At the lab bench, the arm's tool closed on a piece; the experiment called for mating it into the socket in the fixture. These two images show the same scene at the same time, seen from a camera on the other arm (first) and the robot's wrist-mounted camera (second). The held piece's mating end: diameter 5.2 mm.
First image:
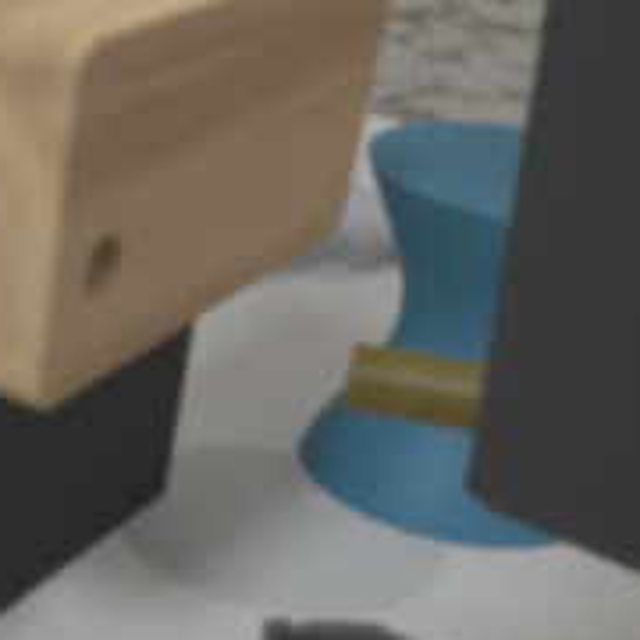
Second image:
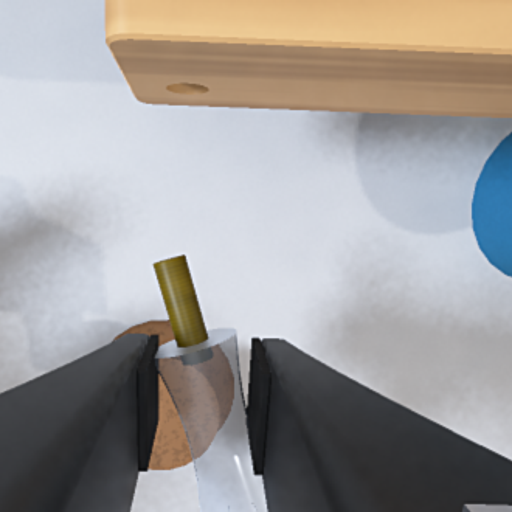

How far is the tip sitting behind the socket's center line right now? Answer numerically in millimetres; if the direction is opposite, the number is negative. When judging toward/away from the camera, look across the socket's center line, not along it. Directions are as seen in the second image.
1
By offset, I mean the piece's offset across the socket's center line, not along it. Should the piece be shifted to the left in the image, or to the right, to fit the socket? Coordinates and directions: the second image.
It should be shifted to the right.
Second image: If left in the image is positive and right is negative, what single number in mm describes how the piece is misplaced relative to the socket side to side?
+2 mm
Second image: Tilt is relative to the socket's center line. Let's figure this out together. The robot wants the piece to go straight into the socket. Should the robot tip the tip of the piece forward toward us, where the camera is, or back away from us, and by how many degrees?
Forward toward us, 2 degrees.
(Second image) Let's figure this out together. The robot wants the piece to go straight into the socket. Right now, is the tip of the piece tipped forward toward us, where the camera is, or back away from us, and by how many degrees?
Back away from us, 2 degrees.
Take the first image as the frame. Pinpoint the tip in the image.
(348, 375)
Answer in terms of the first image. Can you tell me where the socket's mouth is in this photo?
(102, 268)
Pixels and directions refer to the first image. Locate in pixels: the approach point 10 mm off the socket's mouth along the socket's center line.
(211, 303)
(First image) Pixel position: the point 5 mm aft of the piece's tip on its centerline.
(415, 387)
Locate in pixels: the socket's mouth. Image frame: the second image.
(187, 89)
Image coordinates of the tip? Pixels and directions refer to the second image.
(168, 258)
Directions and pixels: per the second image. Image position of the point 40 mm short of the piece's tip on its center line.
(234, 487)
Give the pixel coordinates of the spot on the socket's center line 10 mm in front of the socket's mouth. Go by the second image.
(185, 167)
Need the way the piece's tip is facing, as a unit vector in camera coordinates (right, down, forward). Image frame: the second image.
[-0.27, -0.93, -0.25]
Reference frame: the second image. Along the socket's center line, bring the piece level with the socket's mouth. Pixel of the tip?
(170, 90)
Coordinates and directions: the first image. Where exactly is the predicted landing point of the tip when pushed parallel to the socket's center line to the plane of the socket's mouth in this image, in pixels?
(86, 288)
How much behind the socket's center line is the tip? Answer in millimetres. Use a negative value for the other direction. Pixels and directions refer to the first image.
-2
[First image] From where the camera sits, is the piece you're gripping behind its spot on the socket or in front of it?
In front
